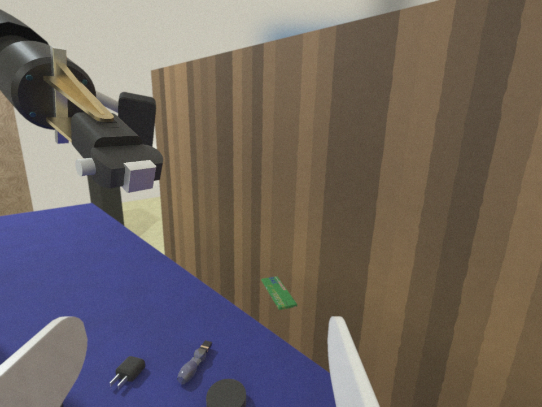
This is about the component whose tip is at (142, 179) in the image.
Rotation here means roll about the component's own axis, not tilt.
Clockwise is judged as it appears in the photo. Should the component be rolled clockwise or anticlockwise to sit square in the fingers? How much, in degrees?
0°
